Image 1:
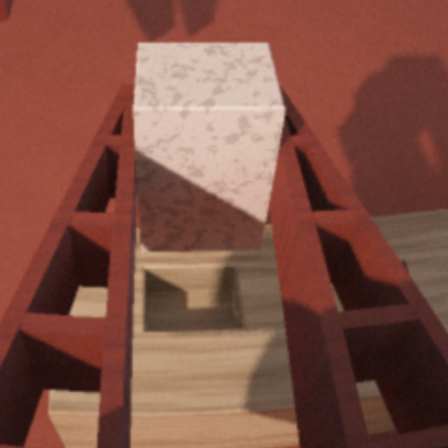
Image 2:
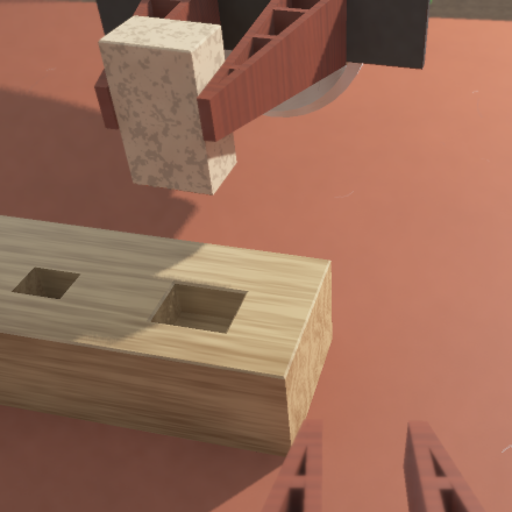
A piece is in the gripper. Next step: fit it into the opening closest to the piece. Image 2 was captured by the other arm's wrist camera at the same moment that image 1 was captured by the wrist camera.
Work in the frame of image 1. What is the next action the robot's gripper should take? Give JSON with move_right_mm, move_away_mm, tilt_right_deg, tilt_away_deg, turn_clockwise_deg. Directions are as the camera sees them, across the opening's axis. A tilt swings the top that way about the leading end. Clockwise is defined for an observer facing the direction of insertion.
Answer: {"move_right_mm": 0.3, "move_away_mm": 6.8, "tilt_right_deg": 1, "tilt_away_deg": -1, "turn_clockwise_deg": -1}
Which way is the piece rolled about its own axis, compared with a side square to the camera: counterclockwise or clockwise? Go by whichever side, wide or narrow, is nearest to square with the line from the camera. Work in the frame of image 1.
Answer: Counterclockwise
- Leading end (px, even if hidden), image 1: [198, 217]
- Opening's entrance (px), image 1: [192, 296]
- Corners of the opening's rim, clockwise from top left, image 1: [145, 267], [235, 265], [243, 326], [146, 329]
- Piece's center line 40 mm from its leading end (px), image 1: [206, 74]
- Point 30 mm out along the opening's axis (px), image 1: [198, 237]
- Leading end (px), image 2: [186, 173]
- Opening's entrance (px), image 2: [198, 305]
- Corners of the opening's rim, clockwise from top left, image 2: [174, 281], [245, 292], [225, 331], [149, 320]
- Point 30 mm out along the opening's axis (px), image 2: [183, 233]
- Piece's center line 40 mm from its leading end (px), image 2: [161, 34]
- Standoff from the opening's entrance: 47.2 mm
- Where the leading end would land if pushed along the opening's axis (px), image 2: [209, 294]
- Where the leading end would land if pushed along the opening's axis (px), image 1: [189, 316]
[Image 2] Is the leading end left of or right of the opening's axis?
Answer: Right
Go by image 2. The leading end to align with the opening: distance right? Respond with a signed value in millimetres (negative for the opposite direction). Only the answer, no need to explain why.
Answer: -4.3
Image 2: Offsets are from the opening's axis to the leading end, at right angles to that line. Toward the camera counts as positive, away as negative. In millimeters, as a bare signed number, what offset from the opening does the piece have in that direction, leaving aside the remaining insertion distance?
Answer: -5.3
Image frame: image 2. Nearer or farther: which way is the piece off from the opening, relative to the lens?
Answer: Farther
